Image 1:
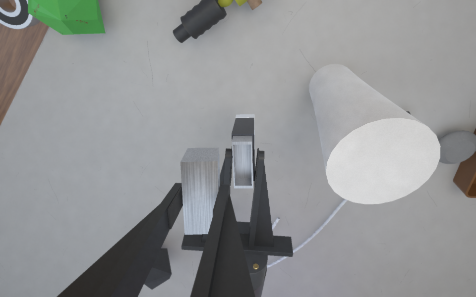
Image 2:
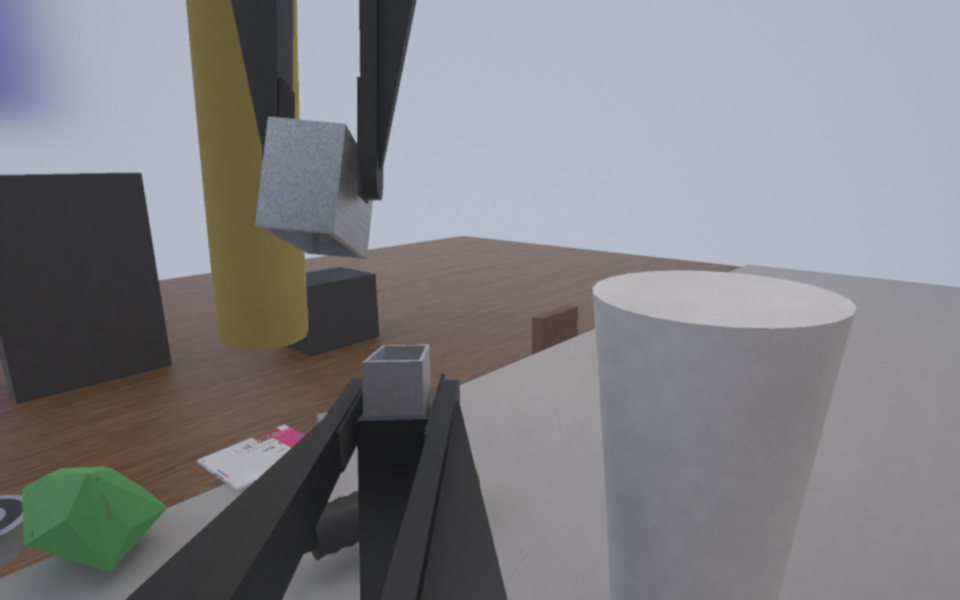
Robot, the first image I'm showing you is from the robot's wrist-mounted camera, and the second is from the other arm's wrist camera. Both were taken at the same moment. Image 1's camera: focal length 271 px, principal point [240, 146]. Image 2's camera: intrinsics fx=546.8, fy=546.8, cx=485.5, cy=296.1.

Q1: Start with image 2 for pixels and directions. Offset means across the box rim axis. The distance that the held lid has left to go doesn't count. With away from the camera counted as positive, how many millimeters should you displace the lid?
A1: -7 mm

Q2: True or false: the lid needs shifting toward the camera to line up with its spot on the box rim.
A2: True

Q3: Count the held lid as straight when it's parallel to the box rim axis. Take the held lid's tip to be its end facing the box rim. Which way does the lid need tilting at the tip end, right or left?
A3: Right

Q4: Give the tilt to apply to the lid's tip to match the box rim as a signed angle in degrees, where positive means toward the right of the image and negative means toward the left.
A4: +7°

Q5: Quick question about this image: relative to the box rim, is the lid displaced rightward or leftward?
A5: It's displaced leftward.

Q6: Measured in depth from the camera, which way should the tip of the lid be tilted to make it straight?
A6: Away from the camera

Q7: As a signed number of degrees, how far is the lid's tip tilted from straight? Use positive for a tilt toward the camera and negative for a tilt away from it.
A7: +5°
